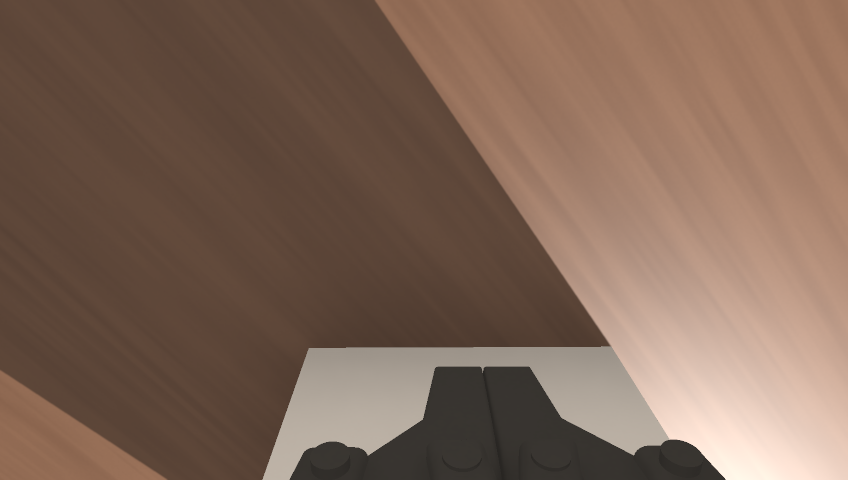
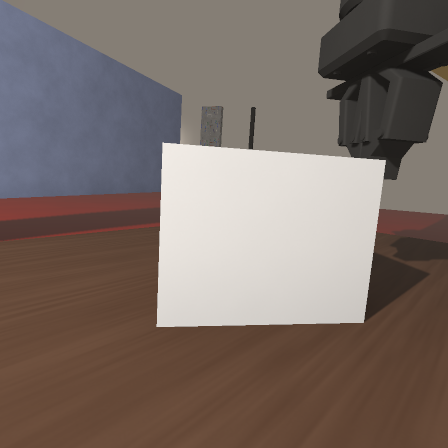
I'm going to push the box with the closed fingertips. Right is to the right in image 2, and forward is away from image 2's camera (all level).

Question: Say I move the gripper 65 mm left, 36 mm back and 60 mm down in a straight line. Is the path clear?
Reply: No
